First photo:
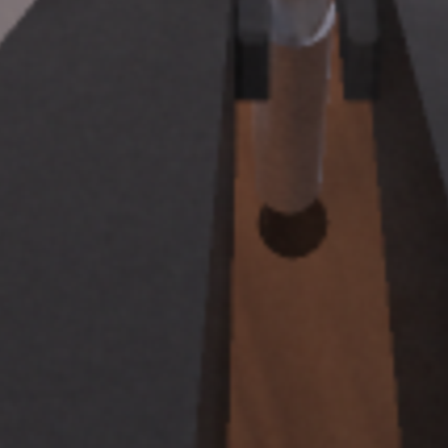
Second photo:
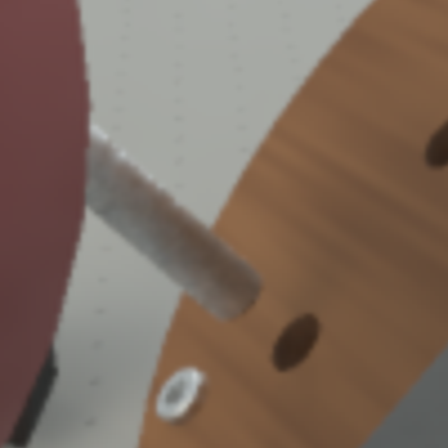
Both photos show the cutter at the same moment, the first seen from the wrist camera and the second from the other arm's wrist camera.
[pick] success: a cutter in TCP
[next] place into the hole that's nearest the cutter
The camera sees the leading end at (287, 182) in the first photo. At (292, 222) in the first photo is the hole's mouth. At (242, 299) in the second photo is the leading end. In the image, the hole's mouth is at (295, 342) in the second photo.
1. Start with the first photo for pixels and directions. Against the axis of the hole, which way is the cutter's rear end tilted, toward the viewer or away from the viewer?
away
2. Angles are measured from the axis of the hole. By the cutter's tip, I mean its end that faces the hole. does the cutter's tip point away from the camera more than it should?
no
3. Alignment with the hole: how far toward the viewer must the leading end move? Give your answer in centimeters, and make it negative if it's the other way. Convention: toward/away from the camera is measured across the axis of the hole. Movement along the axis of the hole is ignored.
+0.15
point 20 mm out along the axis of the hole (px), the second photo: (161, 249)
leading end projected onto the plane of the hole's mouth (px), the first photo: (292, 208)
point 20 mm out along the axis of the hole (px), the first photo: (279, 153)
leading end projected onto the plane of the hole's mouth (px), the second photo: (293, 334)
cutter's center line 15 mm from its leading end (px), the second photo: (146, 215)
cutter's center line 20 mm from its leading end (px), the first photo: (290, 89)
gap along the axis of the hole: 0.78 cm
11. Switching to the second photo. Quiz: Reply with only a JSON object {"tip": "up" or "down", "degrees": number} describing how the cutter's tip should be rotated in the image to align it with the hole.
{"tip": "up", "degrees": 6}
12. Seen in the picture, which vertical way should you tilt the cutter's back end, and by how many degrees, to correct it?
Down, 6°
